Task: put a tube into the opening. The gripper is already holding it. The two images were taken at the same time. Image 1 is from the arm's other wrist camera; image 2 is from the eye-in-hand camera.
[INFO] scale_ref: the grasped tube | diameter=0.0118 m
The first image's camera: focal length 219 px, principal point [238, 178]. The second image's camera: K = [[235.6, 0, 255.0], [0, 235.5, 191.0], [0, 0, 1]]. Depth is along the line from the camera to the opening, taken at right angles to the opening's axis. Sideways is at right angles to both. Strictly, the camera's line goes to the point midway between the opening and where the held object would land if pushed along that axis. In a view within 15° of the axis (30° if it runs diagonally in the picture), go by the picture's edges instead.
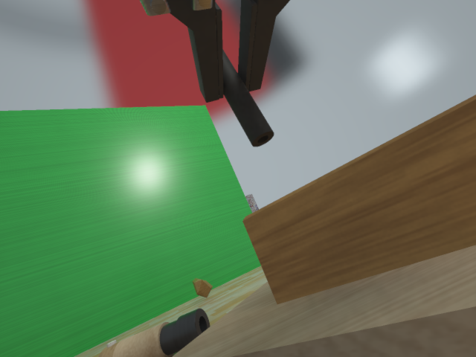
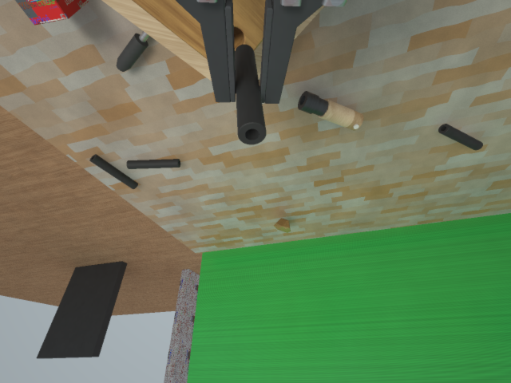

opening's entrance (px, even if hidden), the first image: [305, 199]
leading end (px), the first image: [263, 139]
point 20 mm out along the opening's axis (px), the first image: [285, 161]
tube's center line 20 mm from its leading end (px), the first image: [244, 107]
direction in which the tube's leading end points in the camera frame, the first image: [0.43, 0.85, -0.30]
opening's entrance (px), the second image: [234, 38]
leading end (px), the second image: [244, 55]
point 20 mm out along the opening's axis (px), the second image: [233, 52]
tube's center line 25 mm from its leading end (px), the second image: [246, 77]
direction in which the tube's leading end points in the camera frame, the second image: [-0.07, -0.81, 0.58]
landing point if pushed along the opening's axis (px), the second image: [244, 31]
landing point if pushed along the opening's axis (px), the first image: [295, 201]
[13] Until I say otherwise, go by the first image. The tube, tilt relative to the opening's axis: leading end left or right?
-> right
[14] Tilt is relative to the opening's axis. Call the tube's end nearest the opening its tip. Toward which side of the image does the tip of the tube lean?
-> Right
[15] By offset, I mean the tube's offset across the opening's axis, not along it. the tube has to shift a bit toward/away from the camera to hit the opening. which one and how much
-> away, 7.1 mm
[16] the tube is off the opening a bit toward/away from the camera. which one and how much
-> toward, 7.1 mm
